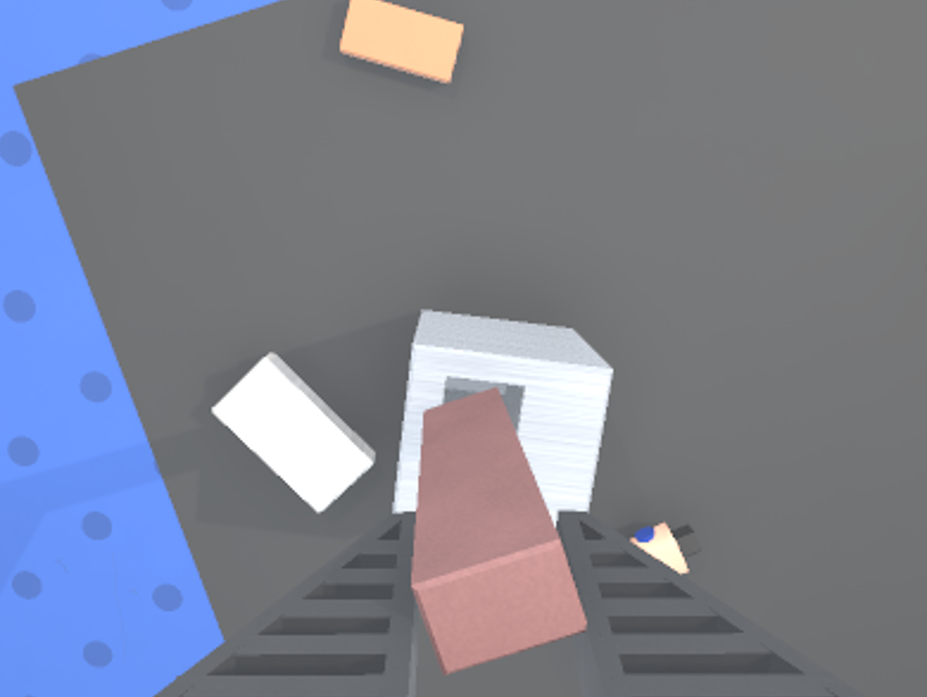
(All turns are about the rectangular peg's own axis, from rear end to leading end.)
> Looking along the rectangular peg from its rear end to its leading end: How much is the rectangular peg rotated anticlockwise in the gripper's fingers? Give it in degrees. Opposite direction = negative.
+18
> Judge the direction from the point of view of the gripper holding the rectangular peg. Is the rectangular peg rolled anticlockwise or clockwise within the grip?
Anticlockwise
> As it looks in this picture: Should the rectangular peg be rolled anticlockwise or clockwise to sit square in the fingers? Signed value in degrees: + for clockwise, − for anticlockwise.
+18
